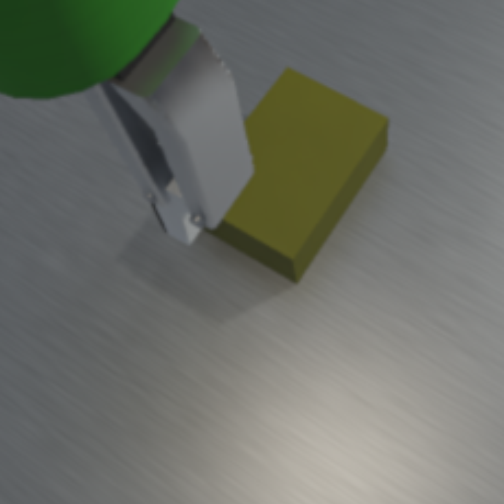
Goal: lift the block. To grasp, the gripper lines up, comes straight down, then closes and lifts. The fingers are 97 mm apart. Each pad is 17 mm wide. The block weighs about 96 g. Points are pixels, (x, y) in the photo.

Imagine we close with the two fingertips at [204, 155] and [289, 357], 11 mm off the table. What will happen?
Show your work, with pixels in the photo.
Way in: clear.
The fingers overlap it by 17 mm from their tips.
They meet a corner or a slope.
That's too steep for friction to hold.
Answer: It slips out as the fingers close.
